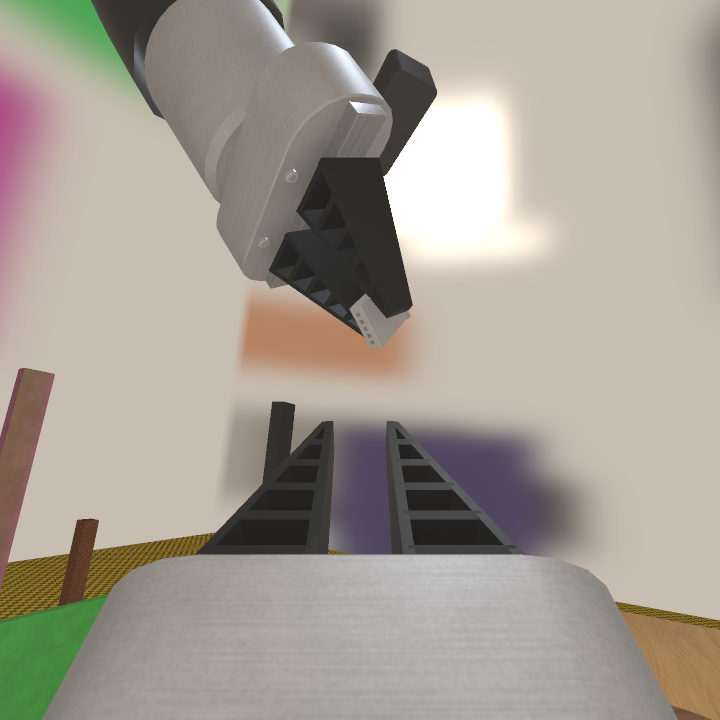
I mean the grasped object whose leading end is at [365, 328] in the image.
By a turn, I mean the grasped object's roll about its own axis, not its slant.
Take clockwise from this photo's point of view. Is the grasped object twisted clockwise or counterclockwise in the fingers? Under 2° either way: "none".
clockwise
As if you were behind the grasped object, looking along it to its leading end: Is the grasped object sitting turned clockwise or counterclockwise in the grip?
counterclockwise
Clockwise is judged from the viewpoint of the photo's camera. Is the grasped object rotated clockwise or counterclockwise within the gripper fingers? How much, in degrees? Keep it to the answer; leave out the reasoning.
clockwise, 27°
